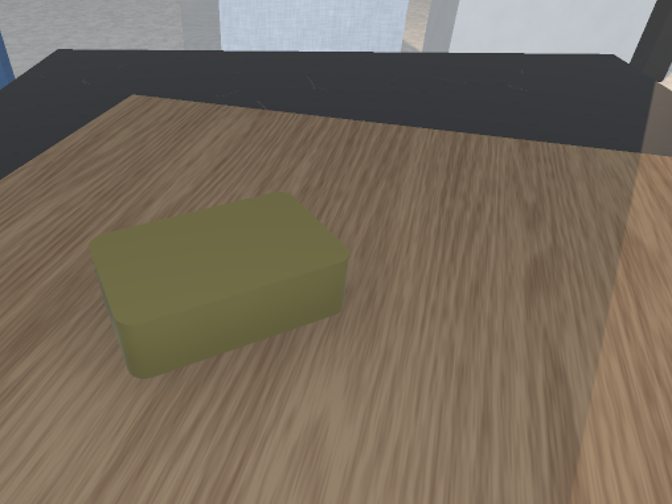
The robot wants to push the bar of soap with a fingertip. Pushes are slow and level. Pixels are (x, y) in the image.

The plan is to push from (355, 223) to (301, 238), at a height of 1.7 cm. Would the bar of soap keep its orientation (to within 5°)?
Yes.
